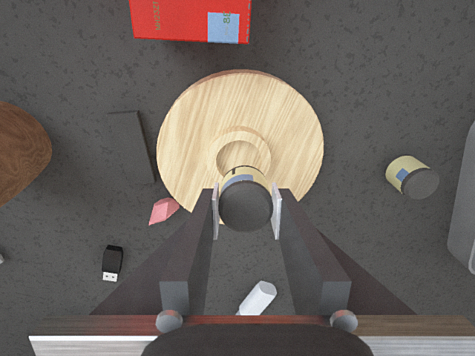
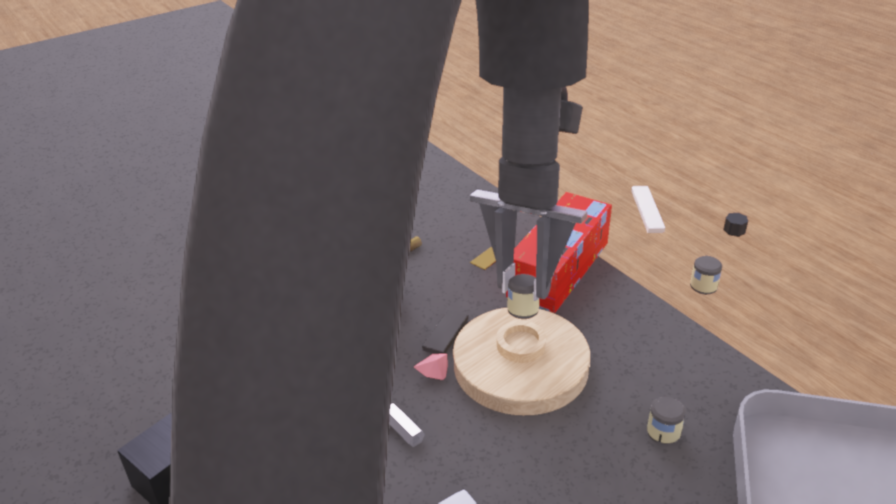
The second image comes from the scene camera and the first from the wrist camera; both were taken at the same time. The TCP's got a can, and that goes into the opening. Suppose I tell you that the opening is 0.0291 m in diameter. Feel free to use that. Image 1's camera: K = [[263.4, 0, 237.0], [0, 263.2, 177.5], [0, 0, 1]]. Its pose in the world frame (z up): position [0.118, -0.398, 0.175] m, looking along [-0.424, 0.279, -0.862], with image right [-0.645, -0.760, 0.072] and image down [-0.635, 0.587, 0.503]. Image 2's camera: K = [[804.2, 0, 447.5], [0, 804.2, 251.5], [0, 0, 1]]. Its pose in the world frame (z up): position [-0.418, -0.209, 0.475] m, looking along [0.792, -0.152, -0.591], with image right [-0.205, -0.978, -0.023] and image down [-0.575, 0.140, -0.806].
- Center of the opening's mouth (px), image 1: (238, 161)
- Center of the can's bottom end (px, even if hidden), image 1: (244, 185)
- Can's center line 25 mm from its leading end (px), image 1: (245, 206)
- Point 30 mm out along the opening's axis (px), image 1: (243, 187)
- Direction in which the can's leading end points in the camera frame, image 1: [0.00, -0.35, 0.94]
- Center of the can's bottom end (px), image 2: (522, 312)
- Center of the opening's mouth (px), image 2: (521, 336)
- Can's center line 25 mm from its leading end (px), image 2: (523, 285)
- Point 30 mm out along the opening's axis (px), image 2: (522, 308)
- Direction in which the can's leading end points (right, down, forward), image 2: [0.00, 0.90, 0.43]
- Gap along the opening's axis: 27 mm
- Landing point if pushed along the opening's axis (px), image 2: (521, 337)
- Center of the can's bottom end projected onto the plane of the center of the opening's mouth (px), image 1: (240, 163)
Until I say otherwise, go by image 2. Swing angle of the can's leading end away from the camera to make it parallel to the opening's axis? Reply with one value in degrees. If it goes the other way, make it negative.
11
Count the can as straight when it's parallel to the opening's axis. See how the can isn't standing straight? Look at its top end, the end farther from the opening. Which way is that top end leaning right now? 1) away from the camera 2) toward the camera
1
